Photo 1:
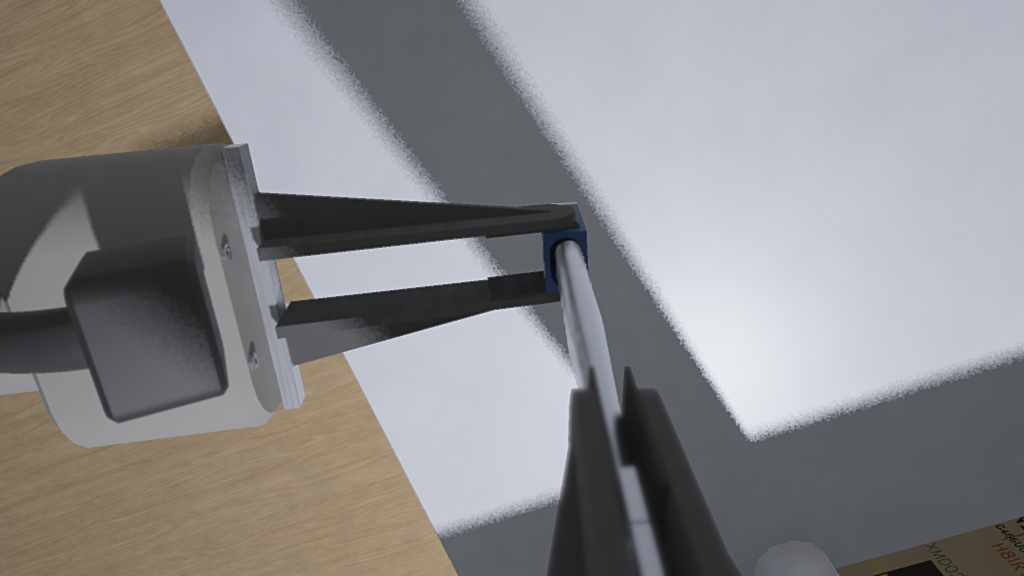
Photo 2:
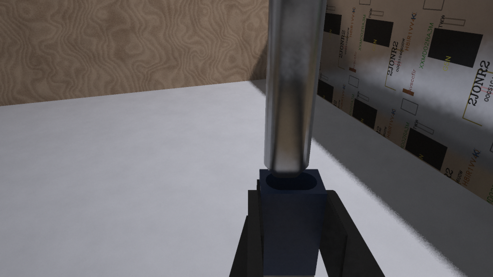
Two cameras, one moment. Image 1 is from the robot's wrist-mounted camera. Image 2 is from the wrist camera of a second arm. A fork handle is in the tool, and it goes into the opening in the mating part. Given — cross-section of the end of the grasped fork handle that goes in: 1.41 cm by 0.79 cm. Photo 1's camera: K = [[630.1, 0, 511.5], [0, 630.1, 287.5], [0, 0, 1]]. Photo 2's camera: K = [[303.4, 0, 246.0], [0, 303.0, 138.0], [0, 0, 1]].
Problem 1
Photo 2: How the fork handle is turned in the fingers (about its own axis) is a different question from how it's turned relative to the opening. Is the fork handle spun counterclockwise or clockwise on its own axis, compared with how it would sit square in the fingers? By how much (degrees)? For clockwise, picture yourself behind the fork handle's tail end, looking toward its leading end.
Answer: counterclockwise, 4°
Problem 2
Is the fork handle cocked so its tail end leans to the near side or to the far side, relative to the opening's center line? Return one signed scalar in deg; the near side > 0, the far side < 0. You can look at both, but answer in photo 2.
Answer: 0
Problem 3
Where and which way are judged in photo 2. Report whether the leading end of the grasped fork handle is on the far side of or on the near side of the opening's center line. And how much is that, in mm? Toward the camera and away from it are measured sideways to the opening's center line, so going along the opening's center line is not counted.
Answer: far side, 0.2 mm
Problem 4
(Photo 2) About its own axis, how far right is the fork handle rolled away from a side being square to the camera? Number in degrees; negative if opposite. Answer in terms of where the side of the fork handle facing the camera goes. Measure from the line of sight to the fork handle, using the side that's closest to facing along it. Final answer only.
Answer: 8
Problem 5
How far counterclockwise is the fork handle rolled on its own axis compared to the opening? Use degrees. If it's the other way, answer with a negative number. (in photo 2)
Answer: 0
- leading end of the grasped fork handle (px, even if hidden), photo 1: x=568, y=259
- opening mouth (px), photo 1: x=566, y=262
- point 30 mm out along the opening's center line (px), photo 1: x=573, y=297
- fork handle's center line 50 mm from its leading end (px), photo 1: x=582, y=324
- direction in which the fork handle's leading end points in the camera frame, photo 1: [0.01, -0.35, 0.94]
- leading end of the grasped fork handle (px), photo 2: x=285, y=173
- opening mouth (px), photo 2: x=291, y=180
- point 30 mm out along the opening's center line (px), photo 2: x=298, y=91
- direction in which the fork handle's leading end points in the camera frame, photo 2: [0.00, 0.89, 0.45]
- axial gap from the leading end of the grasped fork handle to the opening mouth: 2.3 mm
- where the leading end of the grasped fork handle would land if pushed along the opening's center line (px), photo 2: x=285, y=179
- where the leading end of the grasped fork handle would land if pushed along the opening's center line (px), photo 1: x=567, y=256
